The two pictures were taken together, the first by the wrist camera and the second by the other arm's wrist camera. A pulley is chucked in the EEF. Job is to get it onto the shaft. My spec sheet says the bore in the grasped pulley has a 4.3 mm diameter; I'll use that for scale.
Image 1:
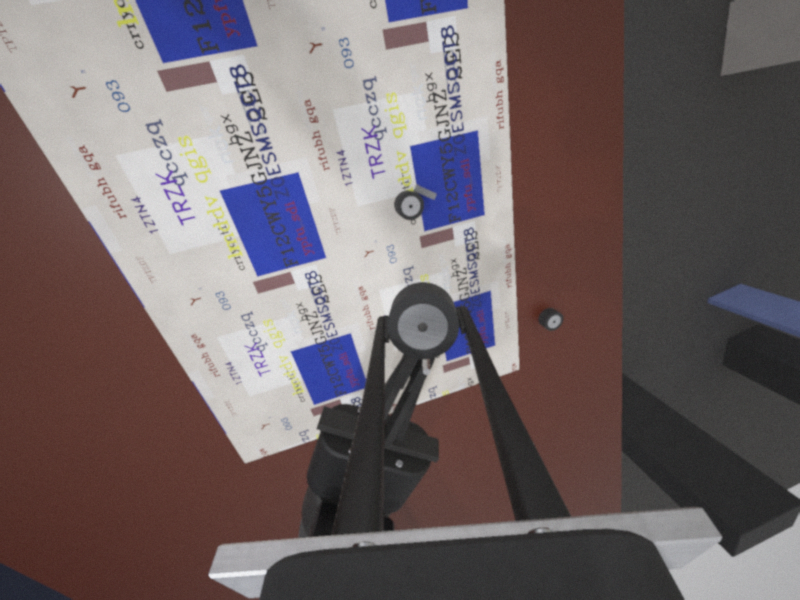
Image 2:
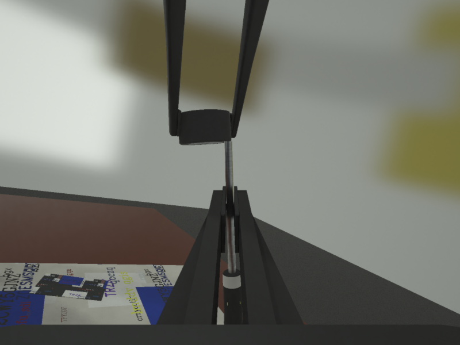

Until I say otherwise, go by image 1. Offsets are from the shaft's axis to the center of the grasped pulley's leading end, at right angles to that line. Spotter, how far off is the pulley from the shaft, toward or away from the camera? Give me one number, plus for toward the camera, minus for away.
+32 mm

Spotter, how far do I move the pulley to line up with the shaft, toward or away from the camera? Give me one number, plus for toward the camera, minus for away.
-32 mm

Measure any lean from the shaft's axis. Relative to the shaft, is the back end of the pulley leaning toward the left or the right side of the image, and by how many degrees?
Toward the left side, 2 degrees

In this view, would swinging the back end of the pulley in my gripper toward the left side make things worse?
Yes
